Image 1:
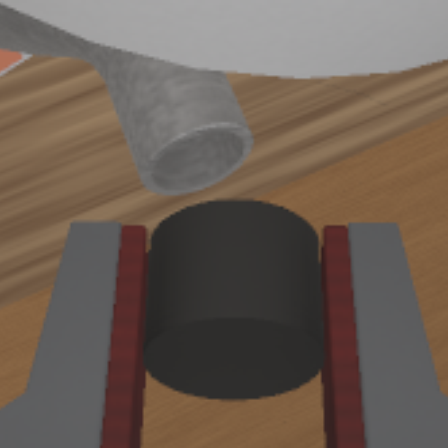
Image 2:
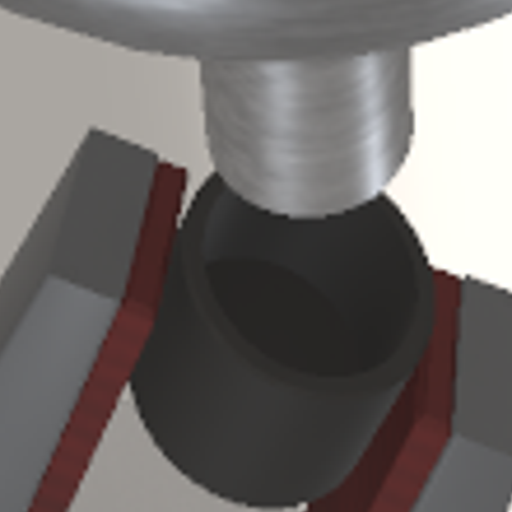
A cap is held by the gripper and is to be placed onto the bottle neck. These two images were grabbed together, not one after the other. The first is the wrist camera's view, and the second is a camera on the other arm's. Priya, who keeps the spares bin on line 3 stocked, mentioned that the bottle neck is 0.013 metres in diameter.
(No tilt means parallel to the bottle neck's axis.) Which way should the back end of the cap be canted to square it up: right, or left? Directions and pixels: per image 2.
It should be canted right.

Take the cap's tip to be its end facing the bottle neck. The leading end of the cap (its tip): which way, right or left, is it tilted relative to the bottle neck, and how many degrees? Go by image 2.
Right, 21.1°

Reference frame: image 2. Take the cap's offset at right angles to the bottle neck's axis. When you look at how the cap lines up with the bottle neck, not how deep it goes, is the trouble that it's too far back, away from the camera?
No

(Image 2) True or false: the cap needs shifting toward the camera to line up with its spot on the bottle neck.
False

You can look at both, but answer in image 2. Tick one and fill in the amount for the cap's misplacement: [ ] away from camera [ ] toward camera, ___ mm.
Toward camera, 1.7 mm
